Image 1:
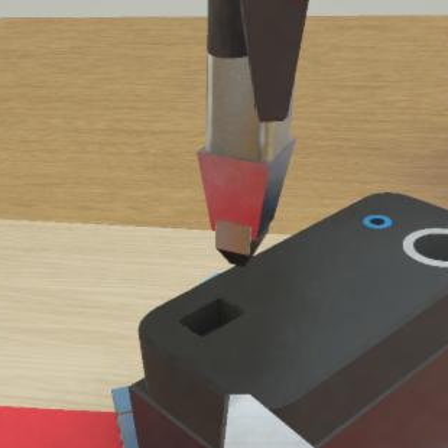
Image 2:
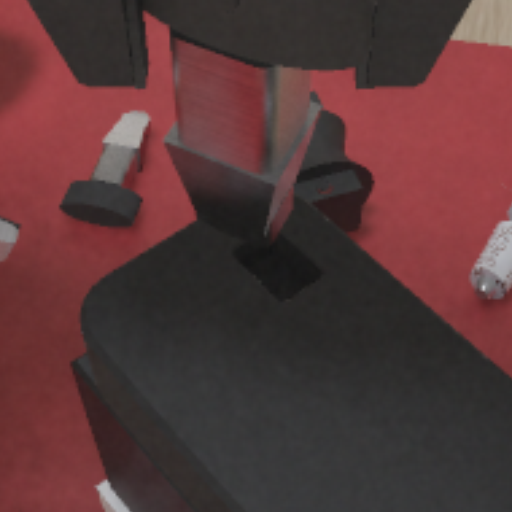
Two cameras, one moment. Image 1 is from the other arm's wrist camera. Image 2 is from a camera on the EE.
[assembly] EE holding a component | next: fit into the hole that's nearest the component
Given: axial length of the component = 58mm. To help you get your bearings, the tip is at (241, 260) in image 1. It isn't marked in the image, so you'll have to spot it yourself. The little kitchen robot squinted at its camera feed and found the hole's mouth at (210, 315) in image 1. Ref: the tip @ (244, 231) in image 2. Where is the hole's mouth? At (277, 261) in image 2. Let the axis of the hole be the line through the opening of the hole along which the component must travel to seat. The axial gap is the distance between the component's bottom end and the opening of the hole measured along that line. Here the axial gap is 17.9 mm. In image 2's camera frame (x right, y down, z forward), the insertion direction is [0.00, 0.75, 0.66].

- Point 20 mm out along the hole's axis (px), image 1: (205, 242)
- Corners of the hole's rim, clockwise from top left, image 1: (176, 319), (218, 296), (245, 311), (202, 336)
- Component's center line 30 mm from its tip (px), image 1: (248, 124)
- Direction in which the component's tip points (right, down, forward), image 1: [-0.03, 0.80, 0.59]
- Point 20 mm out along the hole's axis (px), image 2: (277, 185)
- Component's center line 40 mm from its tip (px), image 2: (243, 49)
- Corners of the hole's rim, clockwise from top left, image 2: (229, 250), (272, 223), (325, 272), (282, 302)
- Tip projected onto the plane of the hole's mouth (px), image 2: (246, 297)
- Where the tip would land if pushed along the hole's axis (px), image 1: (243, 325)
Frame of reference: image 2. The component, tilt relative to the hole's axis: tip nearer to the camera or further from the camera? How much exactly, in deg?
Further, 5 degrees
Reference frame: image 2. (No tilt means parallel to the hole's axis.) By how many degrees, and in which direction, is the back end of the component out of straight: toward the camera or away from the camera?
5°, toward the camera
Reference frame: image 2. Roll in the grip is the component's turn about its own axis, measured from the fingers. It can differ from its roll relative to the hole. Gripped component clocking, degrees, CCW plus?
-25°
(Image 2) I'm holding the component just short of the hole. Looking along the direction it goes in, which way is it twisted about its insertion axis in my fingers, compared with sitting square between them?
Clockwise
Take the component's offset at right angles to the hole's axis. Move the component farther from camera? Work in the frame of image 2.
Yes
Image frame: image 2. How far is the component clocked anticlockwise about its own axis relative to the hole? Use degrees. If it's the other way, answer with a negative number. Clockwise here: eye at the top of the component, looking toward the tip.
25
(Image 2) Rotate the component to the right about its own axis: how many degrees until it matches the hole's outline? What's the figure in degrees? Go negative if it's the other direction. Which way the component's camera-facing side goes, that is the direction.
-25
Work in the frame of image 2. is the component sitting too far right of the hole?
no
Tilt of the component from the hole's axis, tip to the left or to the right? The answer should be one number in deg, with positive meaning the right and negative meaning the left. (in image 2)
-1
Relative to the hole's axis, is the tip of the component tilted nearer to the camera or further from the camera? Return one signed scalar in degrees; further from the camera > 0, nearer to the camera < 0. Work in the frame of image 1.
-1
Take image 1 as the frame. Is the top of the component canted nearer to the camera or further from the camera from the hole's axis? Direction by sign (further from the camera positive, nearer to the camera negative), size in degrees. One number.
1
